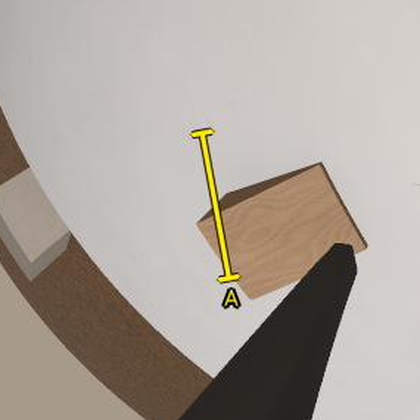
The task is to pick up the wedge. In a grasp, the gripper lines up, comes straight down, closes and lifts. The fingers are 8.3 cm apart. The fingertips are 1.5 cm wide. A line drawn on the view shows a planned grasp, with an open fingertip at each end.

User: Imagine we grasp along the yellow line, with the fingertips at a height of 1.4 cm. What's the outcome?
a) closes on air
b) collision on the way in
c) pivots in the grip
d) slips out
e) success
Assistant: d
